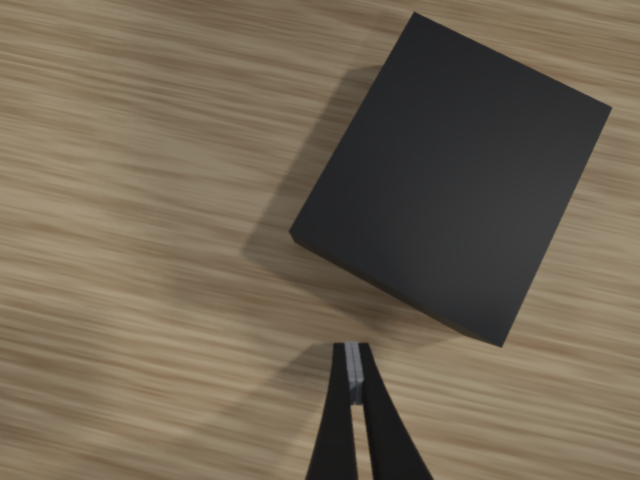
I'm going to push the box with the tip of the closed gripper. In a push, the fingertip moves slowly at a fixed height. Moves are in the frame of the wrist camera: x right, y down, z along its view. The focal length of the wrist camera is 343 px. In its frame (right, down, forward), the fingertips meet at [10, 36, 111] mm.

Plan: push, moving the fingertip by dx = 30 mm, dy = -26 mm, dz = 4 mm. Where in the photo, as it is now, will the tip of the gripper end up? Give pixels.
[438, 272]

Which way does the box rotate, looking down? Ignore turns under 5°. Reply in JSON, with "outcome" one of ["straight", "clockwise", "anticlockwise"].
{"outcome": "anticlockwise"}

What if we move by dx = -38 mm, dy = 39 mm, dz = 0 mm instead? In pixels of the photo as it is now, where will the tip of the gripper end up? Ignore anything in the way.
[233, 473]

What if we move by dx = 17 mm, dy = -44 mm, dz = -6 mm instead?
[408, 215]

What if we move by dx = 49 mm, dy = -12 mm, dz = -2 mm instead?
[503, 317]

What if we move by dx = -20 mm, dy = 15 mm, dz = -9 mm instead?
[287, 412]
